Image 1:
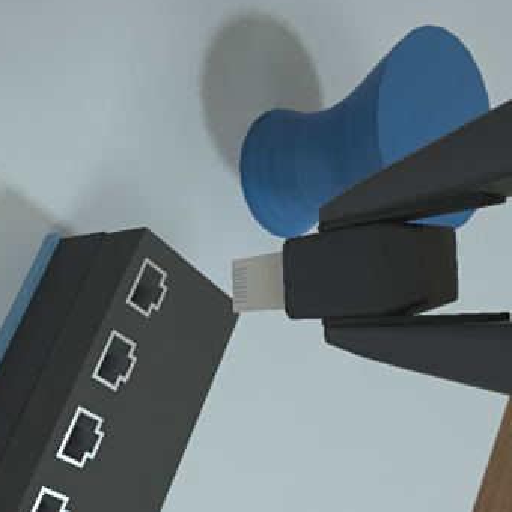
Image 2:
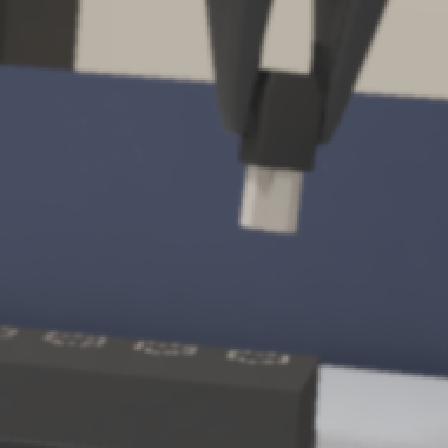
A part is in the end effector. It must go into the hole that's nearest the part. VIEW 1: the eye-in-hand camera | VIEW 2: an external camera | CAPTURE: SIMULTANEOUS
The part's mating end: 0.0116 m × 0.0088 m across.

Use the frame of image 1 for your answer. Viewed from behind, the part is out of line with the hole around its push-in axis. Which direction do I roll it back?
Clockwise
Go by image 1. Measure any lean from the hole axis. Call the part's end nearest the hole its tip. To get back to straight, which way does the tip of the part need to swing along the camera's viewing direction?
Toward the camera
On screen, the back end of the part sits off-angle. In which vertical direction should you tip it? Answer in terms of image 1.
Down
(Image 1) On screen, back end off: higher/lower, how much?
Higher, 5°
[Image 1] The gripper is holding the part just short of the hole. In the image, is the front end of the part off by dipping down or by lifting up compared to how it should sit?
down
